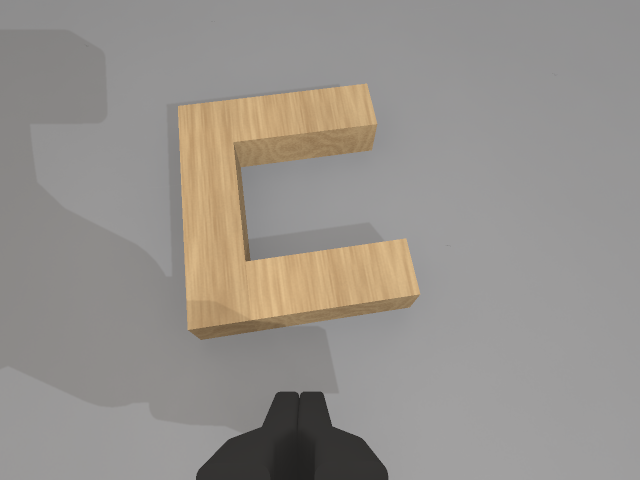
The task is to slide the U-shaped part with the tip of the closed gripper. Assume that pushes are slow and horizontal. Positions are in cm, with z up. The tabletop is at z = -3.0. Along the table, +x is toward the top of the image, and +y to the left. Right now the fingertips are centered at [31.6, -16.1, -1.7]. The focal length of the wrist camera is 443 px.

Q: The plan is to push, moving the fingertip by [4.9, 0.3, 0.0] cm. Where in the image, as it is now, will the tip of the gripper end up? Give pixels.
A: [293, 280]

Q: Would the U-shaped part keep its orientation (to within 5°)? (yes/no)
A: yes
